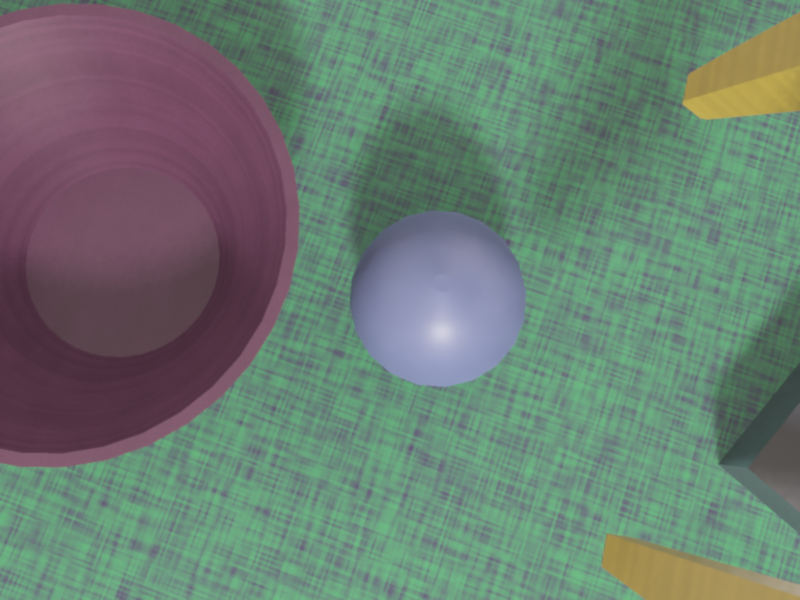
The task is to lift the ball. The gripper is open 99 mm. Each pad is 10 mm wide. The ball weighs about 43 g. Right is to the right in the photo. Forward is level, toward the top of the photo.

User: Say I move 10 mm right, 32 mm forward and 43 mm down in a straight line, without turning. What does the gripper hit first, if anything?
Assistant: Nothing
